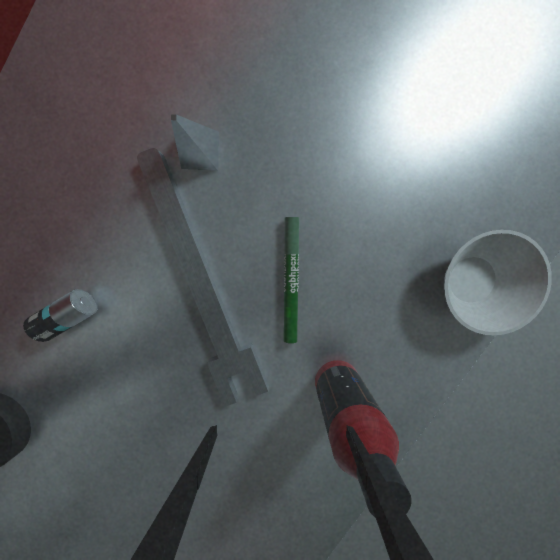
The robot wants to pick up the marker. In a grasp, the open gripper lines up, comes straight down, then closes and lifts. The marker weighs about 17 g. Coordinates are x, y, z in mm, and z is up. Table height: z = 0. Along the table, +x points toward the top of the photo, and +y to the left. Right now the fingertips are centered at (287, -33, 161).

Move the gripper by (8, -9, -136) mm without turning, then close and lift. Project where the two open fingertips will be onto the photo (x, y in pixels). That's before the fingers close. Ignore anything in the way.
(255, 338) and (323, 338)

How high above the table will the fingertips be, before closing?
25 mm

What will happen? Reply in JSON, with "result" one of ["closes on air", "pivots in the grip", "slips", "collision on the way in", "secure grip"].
{"result": "closes on air"}

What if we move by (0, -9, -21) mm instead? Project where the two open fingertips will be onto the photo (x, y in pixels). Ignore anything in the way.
(238, 408) and (351, 408)

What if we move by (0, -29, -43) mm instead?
(270, 390) and (370, 390)
